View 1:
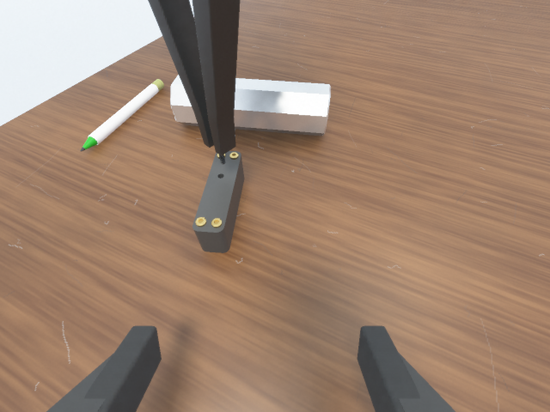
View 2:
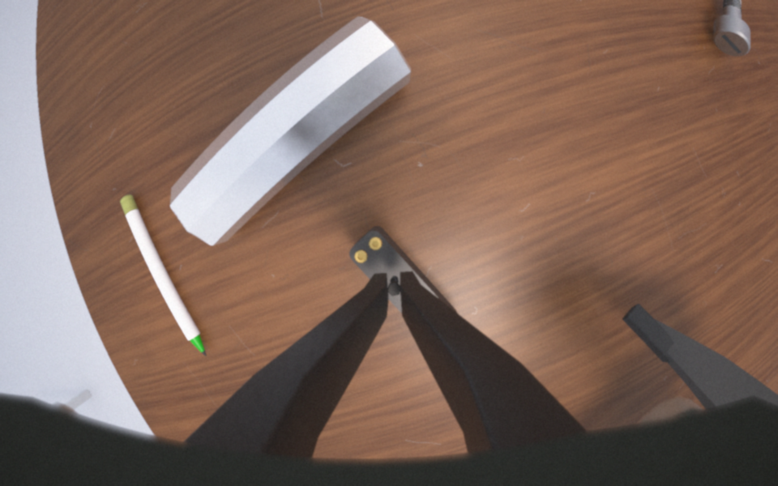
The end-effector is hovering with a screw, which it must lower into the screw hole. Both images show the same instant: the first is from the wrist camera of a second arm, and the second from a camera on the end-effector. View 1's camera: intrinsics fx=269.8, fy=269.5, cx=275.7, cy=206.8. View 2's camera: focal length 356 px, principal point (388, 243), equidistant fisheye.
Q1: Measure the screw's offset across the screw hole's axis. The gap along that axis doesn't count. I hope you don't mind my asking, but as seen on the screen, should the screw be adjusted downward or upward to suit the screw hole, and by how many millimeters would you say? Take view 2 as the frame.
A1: Downward, 3.3 mm
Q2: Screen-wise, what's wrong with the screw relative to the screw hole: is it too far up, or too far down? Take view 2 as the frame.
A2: It's too far up on the screen.
